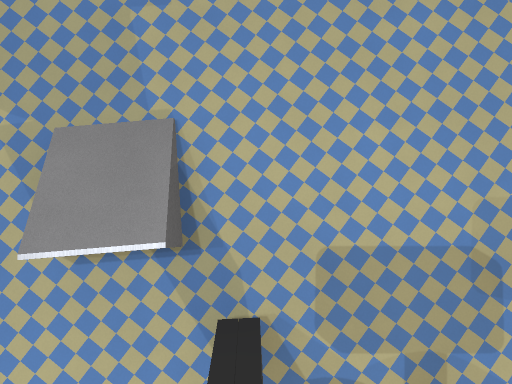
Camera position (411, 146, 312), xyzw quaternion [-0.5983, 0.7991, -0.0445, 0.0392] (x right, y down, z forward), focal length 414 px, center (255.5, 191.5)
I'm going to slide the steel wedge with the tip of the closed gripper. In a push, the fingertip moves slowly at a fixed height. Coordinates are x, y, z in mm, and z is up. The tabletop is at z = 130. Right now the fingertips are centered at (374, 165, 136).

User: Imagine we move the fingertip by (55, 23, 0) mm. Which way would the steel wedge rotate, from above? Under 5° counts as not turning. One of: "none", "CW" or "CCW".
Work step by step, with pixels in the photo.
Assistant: The push goes from (240, 342) to (153, 228).
In the photo, it goes mostly up.
The center of mass is at (110, 202). Projected to the push's height, it's at (115, 203).
The push's line passes right of the center of mass.
Pushing up, right of the center of mass, turns it counterclockwise.
Answer: CCW

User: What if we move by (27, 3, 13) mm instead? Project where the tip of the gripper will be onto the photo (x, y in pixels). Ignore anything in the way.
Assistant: (211, 283)

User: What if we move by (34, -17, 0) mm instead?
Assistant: (258, 251)
